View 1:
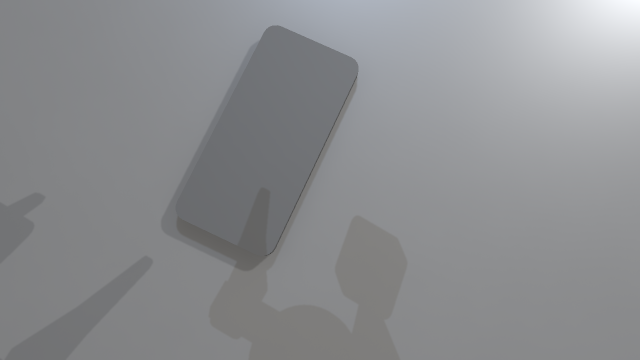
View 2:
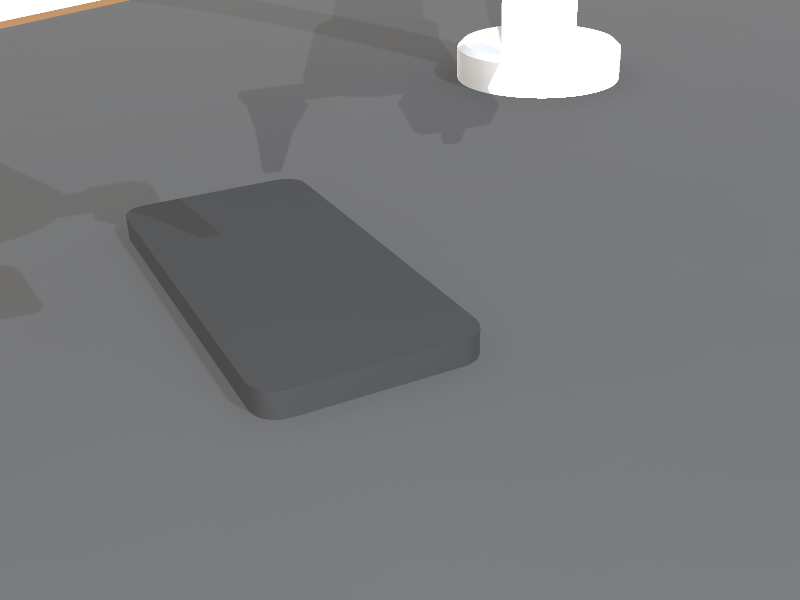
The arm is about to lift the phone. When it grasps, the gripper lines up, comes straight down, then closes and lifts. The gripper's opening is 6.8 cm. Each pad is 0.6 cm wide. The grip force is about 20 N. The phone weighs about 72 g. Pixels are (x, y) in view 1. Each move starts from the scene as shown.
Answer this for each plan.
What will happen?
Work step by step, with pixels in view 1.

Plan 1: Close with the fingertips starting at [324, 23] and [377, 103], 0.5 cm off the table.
Way in: clear.
The fingers overlap it by 0.4 cm from their tips.
They meet a corner or a slope.
That's too steep for friction to hold.
Answer: It slips out as the fingers close.

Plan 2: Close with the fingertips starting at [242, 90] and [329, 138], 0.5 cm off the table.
Way in: a finger hits the phone at [239, 91].
Answer: A finger hits the phone on the way in.
